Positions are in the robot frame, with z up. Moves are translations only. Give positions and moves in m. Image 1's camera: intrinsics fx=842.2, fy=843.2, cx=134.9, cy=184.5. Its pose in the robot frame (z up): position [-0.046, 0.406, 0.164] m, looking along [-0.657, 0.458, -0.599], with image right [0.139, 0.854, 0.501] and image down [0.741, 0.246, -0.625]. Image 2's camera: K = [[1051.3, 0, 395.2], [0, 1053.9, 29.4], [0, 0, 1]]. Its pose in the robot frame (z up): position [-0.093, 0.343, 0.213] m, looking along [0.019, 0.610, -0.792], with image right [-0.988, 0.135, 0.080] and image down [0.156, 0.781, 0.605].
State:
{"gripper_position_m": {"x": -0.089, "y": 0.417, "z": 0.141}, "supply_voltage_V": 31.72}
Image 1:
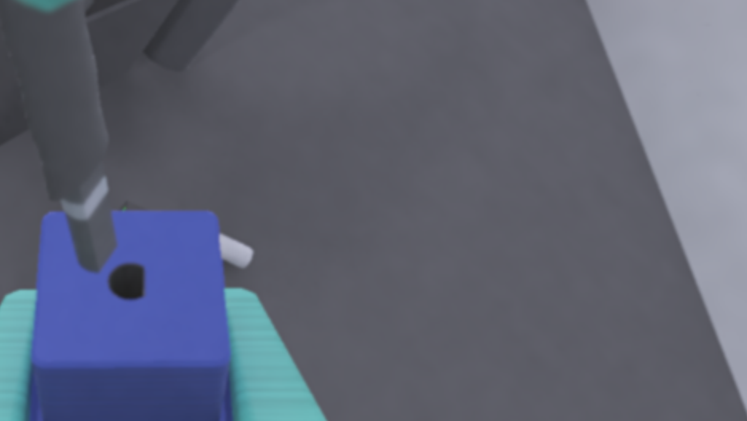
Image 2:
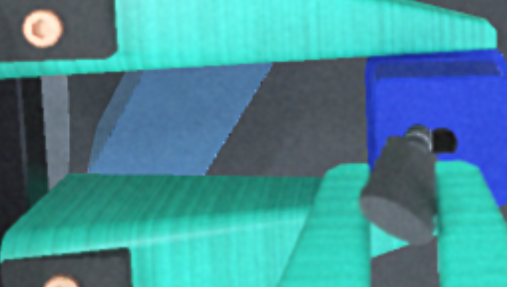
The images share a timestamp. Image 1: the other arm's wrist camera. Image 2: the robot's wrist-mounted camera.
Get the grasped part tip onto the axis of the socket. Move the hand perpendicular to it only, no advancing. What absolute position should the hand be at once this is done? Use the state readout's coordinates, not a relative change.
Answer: {"x": -0.092, "y": 0.420, "z": 0.143}
